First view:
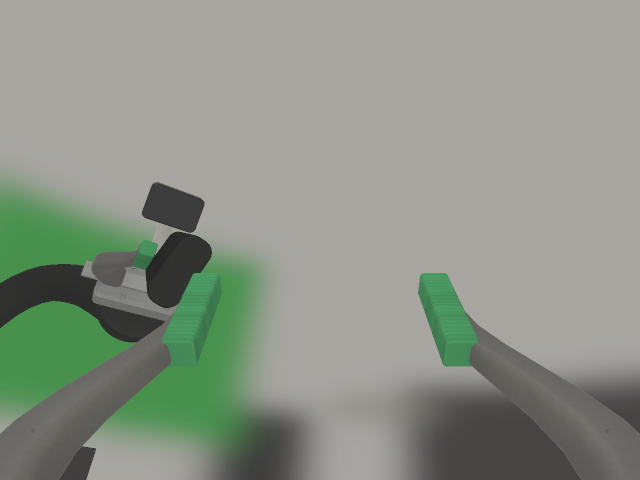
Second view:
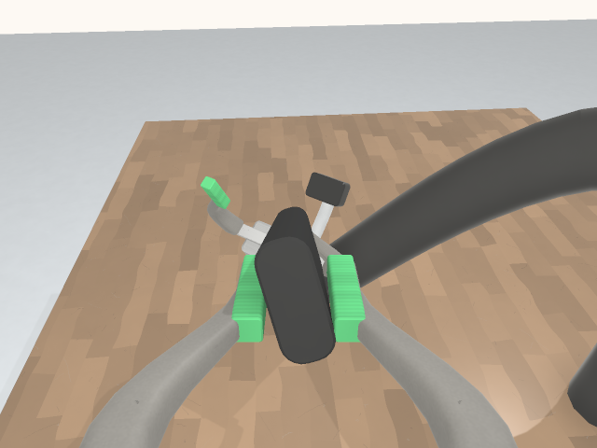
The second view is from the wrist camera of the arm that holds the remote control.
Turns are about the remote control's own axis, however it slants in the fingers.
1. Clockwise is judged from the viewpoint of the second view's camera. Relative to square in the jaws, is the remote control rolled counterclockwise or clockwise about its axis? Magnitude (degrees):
counterclockwise, 16 degrees
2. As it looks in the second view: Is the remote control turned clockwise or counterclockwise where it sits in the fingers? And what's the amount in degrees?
counterclockwise, 16 degrees
